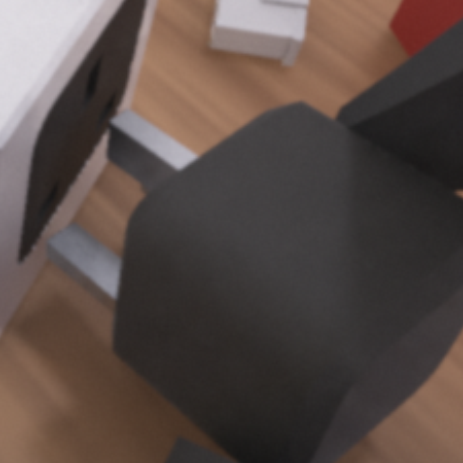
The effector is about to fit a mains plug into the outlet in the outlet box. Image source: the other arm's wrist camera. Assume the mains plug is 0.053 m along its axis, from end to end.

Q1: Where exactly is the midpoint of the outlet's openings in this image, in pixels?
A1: [85, 117]
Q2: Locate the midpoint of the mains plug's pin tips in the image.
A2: [110, 165]
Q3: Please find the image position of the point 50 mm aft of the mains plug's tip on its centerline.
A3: [377, 362]
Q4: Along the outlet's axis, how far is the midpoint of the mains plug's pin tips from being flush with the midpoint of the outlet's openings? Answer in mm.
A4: 5.6 mm
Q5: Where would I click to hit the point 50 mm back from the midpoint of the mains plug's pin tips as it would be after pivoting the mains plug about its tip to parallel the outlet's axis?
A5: [426, 296]
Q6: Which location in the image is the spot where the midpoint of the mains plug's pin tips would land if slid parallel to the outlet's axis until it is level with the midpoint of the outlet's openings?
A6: [79, 152]
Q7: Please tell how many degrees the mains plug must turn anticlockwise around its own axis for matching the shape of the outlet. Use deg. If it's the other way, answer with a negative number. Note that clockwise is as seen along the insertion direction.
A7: 2
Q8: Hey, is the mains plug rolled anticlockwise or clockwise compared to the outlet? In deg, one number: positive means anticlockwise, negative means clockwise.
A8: -2
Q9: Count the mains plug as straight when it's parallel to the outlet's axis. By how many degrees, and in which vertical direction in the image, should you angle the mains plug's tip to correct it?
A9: 12° down
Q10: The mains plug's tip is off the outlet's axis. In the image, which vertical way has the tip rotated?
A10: Up
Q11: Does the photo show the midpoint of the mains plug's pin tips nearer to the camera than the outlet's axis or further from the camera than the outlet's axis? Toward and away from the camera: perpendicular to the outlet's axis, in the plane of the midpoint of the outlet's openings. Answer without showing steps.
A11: further
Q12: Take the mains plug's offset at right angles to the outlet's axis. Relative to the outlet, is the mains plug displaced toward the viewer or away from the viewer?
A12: Away from the viewer
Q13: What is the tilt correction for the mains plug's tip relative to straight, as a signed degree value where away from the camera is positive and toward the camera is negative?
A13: -19°
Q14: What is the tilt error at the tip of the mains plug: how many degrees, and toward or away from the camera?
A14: 19° away from the camera
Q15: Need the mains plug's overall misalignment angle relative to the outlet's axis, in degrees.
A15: 23 deg
